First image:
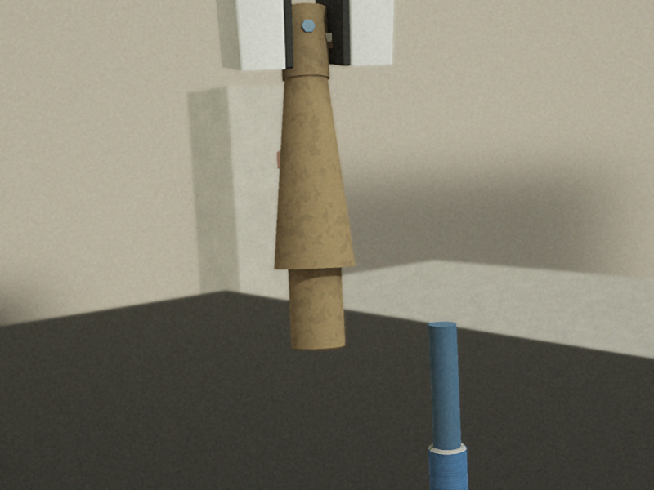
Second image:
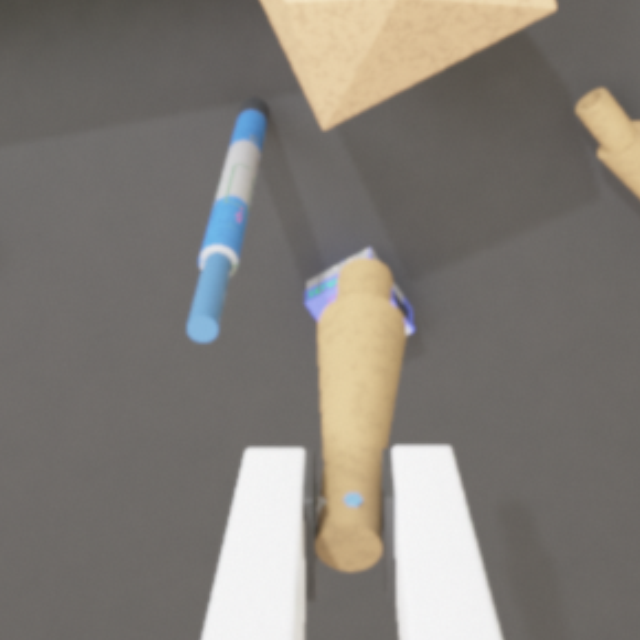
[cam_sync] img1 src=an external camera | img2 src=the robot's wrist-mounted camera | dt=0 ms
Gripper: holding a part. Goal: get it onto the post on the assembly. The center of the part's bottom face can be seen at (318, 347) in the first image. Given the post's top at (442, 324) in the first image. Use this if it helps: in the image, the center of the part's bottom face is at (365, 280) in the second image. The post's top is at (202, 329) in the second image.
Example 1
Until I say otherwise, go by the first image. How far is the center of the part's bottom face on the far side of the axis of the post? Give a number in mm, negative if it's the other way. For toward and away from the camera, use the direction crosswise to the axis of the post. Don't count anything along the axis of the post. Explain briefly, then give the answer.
The first image: leading end at (318, 347), post at (442, 324)
The second image: leading end at (365, 280), post at (202, 329)
Let g be the gap along the axis, d the offset away from the first image's camera, and s the offset to the right in the first image
s ≈ -26.5 mm
In the first image it looks -4.0 mm out along the axis: 0.98 g + 0.19 d + 0.01 s = -4.0
In the second image it looks -16.3 mm out along the axis: 0.53 g + 0.84 d - 0.09 s = -16.3
Solving: g = 0.6 mm, d = -22.6 mm
Final answer: -22.6

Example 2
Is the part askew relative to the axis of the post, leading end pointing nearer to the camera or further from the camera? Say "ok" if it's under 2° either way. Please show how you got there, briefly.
If it were straight, the part would be seen about 78° from end-on
It's seen about 84° from end-on
Its tail end leans 84 - 78 = 6° further from the camera, so its leading end points nearer to the camera
Final answer: Nearer
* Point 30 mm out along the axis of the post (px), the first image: (437, 190)
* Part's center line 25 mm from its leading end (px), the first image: (312, 223)
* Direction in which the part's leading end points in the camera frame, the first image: [0.05, 1.00, -0.01]
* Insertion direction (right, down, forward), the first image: [0.05, 0.99, 0.10]
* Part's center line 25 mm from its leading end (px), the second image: (360, 359)
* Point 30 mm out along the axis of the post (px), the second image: (181, 416)
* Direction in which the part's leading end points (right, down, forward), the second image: [0.06, -0.49, 0.87]
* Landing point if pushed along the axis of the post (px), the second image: (365, 278)
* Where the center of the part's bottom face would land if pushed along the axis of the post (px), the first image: (318, 351)

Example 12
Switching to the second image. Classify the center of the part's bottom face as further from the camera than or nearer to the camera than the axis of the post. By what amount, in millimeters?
15.9 mm nearer

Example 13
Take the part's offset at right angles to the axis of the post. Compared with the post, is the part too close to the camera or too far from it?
Too close
